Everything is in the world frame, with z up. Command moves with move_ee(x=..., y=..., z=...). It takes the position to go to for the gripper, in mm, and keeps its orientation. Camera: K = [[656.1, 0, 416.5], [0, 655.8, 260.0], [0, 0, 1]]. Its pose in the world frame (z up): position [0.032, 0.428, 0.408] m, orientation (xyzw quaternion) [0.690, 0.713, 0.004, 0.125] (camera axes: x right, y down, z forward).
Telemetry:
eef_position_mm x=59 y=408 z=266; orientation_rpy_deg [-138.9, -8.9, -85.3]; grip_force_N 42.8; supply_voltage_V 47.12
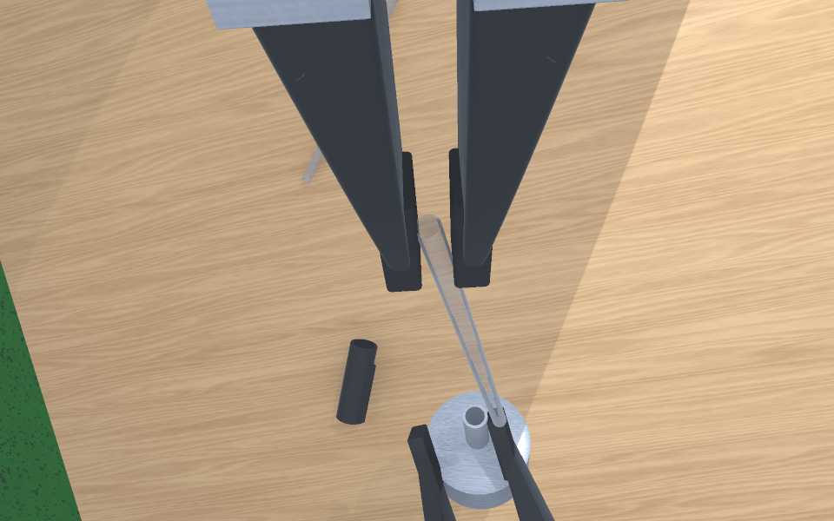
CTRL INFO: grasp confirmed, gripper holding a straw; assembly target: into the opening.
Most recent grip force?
42.8 N

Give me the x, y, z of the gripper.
x=59 y=408 z=266
